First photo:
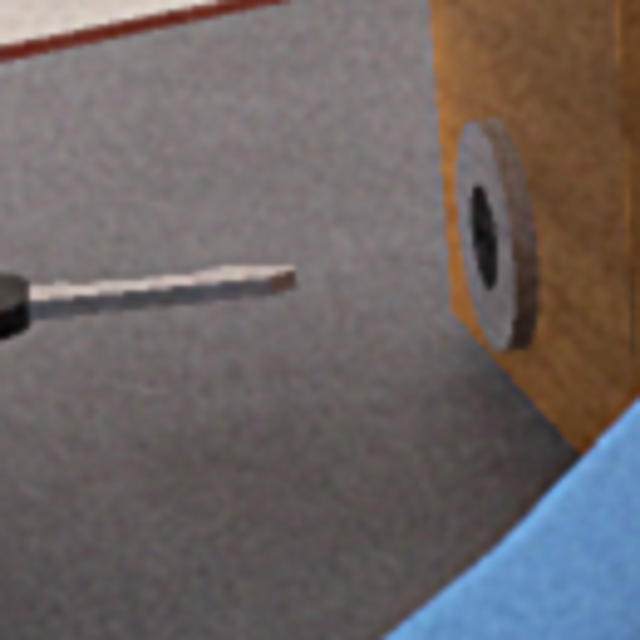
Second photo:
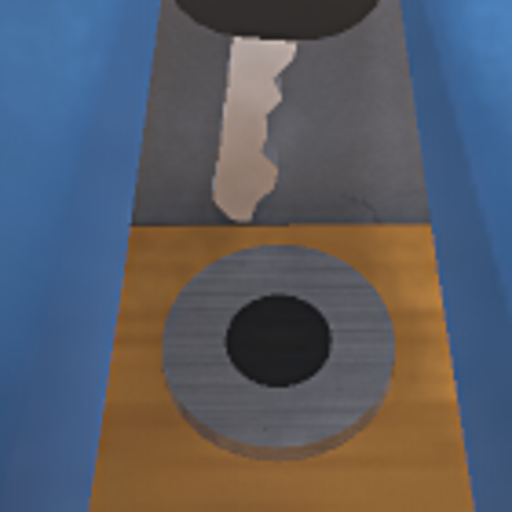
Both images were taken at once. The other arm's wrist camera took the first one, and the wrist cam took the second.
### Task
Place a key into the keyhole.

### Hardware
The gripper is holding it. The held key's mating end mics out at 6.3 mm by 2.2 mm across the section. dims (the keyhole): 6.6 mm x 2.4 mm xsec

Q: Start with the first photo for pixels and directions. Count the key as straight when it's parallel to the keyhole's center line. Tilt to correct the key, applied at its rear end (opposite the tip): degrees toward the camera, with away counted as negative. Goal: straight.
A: 6°
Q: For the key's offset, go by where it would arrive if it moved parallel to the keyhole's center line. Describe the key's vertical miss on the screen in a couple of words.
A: Too far down
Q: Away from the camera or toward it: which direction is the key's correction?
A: Away from the camera.
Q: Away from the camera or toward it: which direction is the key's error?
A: Toward the camera.
